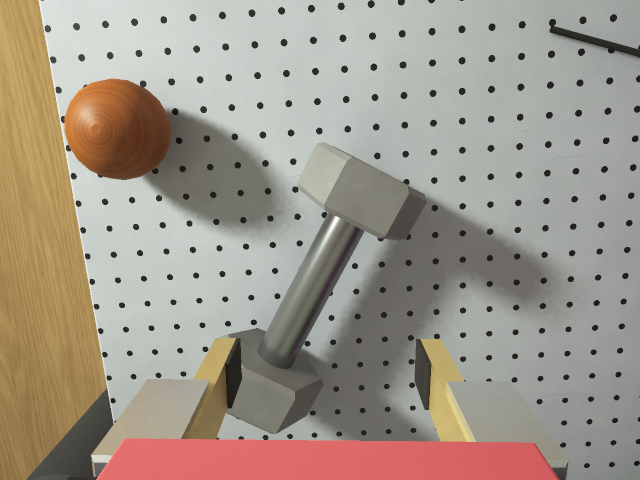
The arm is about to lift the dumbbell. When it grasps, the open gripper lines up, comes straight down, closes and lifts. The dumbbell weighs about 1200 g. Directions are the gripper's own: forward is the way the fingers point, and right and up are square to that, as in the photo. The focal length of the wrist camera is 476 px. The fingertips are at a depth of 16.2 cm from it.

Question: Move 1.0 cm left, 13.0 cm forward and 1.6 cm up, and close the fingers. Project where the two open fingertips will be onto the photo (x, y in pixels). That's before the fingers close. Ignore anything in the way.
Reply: [262, 234] and [360, 234]

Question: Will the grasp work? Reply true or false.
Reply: false

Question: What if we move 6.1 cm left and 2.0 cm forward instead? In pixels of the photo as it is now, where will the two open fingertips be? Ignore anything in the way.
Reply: [91, 333] and [244, 334]

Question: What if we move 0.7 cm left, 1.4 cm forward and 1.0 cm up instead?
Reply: [229, 316] and [390, 316]

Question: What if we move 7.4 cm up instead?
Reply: [232, 137] and [424, 137]

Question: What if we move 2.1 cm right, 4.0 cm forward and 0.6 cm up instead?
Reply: [307, 301] and [448, 302]
